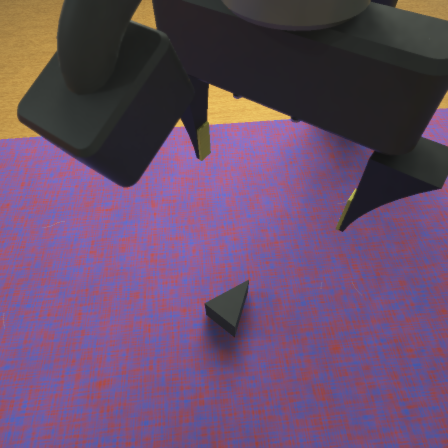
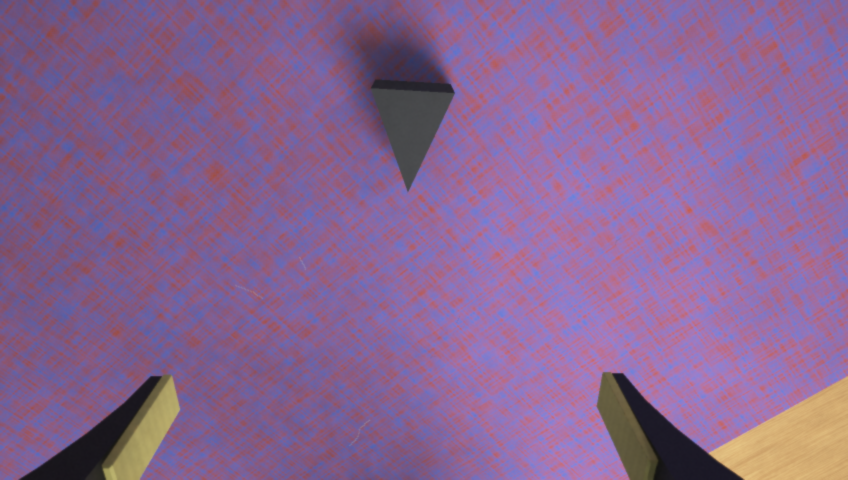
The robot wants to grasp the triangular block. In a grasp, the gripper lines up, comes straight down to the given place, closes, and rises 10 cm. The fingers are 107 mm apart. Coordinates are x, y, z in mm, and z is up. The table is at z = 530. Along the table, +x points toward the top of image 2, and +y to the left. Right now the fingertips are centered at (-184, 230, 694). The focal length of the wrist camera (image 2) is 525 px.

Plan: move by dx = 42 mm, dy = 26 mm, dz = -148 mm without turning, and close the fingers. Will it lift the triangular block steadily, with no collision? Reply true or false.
true

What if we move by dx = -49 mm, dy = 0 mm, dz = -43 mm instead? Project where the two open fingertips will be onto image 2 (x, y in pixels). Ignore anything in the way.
(251, 418) and (543, 416)

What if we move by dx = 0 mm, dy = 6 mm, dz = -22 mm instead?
(188, 340) and (555, 338)

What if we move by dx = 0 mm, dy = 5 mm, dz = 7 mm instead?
(142, 412) and (587, 408)
